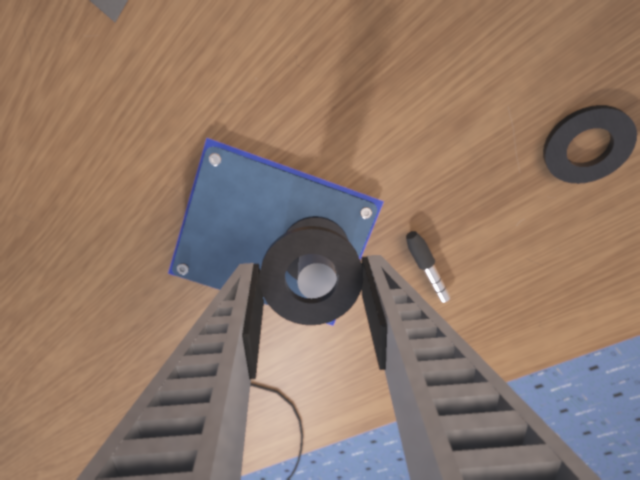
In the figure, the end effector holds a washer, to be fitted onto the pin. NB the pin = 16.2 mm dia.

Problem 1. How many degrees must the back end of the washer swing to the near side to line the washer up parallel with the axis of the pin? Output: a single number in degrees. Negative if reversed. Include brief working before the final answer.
If it were straight, the washer would be seen about 20° from end-on
It's seen about 22° from end-on
Its back end leans 22 - 20 = 2° to the far side, so its leading end points to the near side
So: 2
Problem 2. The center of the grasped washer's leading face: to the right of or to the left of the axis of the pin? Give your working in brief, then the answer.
Leading end at (311, 274), pin at (317, 281)
Gap along the axis ≈ 23.8 mm
Pushed straight on, it lands at (310, 253)
Its miss has a component of 5.1 px left
Scale that way ≈ 2.46 px/mm
Offset = 5.1 / 2.46 = 2.1 mm
So: left
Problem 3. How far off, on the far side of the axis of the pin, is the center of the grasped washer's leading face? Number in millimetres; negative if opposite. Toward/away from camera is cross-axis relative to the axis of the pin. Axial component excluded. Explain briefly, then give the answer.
Leading end at (311, 274), pin at (317, 281)
Gap along the axis ≈ 23.8 mm
Pushed straight on, it lands at (310, 253)
Its miss has a component of 28.4 px to the near side
Scale that way ≈ 2.32 px/mm
Offset = 28.4 / 2.32 = 12.2 mm
So: -12.2
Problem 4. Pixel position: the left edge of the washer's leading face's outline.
(260, 277)
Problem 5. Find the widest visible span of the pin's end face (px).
39 px
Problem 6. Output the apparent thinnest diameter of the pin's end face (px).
36 px
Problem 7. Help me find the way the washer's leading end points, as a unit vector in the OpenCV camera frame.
[-0.04, -0.30, 0.95]
